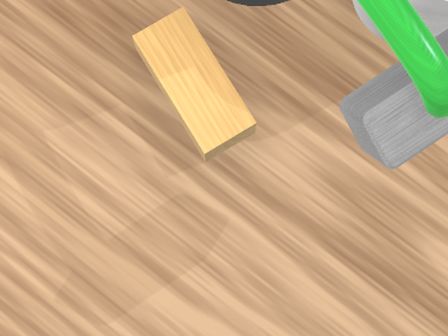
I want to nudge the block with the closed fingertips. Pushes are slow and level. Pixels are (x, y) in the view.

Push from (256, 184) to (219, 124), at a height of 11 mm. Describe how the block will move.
It slides along with almost no turn.

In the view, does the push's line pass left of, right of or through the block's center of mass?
Through it

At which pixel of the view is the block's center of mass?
(194, 84)

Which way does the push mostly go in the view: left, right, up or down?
up
